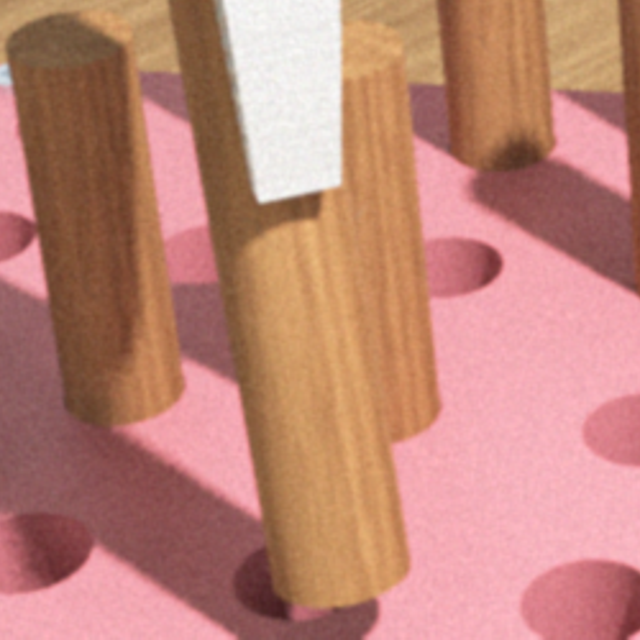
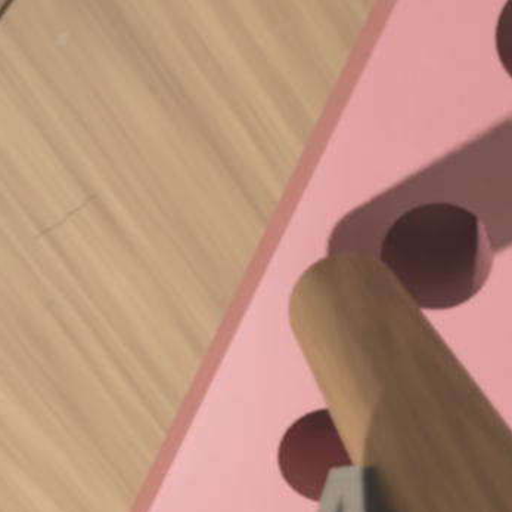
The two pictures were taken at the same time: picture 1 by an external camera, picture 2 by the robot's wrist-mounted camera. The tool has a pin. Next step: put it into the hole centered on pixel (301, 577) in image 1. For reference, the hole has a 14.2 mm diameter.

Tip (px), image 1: x=342, y=573
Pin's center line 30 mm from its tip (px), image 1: x=293, y=292
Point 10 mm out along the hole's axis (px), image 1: x=290, y=497
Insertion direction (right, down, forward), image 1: [0.08, 0.89, 0.44]
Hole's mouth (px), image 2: x=437, y=257
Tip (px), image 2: x=345, y=307
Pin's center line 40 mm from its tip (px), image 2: x=439, y=462
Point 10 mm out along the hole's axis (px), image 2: x=444, y=286
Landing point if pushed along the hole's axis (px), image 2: x=344, y=282
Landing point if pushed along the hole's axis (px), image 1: x=350, y=638
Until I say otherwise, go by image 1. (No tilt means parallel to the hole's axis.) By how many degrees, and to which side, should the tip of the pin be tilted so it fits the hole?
2° to the left
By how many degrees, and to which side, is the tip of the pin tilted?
2° to the right
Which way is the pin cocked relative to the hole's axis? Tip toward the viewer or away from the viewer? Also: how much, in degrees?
Toward, 11°
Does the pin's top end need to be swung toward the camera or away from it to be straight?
The top end needs to be swung toward the camera.
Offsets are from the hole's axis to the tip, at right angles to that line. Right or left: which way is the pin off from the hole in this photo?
It's off to the right.
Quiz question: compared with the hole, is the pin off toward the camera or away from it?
Toward it
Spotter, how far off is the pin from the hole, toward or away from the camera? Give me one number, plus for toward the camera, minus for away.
+11.2 mm
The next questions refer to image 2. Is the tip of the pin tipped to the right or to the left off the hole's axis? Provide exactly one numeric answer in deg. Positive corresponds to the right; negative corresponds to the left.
-11
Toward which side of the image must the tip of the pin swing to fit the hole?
Right
